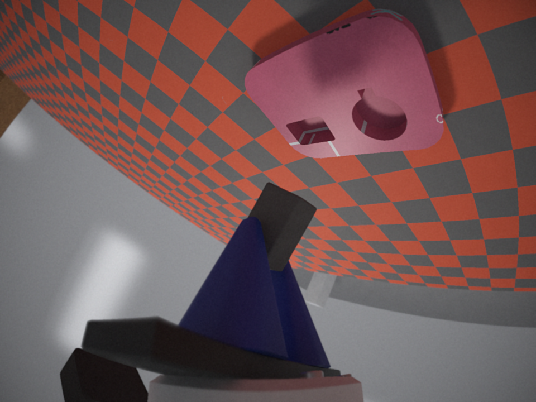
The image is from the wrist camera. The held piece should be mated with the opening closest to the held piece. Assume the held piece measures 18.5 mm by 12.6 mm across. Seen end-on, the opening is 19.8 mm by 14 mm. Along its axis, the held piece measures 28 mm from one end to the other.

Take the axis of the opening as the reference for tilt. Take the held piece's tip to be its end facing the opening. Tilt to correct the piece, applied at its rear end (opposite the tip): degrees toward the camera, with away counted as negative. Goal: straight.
22°

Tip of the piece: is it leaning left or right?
Right.

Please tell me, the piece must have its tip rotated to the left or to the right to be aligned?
To the left.

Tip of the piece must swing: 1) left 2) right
1

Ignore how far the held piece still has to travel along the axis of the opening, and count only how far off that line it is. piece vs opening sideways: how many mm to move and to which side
5 mm, left

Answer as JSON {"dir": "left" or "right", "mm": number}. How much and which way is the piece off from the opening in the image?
{"dir": "right", "mm": 5}

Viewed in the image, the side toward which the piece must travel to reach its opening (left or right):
Left
